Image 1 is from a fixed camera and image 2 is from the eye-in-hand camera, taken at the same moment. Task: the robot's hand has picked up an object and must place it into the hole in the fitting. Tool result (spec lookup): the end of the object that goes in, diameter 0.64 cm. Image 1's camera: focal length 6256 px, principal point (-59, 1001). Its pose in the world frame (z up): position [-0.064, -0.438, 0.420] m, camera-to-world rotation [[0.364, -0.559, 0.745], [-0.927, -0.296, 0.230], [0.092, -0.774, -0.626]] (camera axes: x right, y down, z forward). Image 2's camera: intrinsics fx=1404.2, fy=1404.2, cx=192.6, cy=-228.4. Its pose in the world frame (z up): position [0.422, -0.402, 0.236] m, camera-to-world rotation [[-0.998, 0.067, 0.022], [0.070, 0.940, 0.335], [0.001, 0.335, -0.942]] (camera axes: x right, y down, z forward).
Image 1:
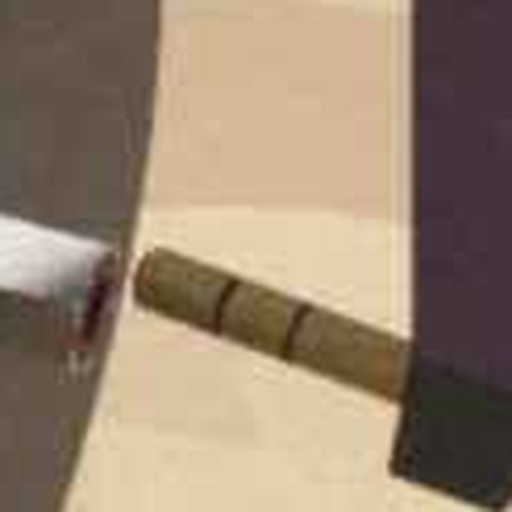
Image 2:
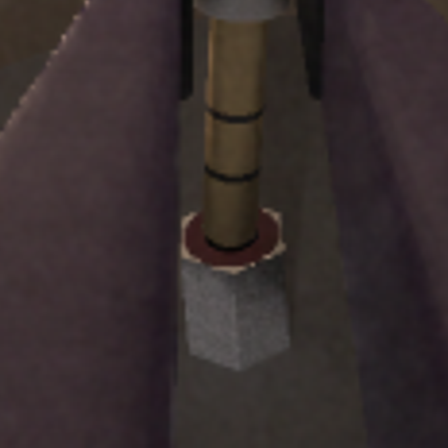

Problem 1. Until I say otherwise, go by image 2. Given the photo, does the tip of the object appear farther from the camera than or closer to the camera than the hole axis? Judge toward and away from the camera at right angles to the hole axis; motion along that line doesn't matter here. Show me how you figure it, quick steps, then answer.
Image 2: leading end at (229, 234), hole at (231, 234)
Image 1: leading end at (140, 273), hole at (95, 308)
Let g be the gap along the axis, d the offset away from image 2's camera, and s the offset to the right in image 2
s ≈ -0.3 mm
In image 2 it looks 0.0 mm out along the axis: 0.79 g + 0.61 d = 0.0
In image 1 it looks -4.4 mm across the axis (down is positive): 0.82 d + 0.57 s = -4.4
Solving: g = 4.0 mm, d = -5.2 mm
Answer: closer
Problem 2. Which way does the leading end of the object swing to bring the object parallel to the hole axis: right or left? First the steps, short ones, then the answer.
Leading end at (229, 234)
20 mm back along its center line: (236, 80)
If it were straight, that would be at (217, 83)
The difference has a component of 18.8 px right
At about 9.13 px/mm, that's 18.8 / 9.13 = 2.1 mm
Its tail end leans asin(2.1 / 20) = 6° that way, so its leading end points left
Answer: right
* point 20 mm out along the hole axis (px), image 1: (291, 365)
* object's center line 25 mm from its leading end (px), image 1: (377, 363)
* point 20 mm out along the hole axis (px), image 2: (220, 88)
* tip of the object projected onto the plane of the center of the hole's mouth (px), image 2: (231, 263)
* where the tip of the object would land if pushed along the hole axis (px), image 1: (101, 262)
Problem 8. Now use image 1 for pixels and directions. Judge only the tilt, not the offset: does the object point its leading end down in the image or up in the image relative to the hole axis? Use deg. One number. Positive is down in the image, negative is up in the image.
-4
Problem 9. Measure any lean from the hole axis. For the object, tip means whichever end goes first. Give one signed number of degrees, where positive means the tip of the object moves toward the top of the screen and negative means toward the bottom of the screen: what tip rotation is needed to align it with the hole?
-4
